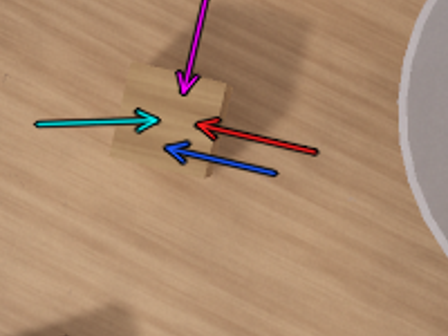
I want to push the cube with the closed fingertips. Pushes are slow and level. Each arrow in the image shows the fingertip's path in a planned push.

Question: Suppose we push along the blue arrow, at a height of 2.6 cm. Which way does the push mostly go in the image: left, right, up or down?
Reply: left

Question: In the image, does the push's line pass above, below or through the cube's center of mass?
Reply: Below it

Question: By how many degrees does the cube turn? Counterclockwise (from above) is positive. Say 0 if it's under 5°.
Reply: -19
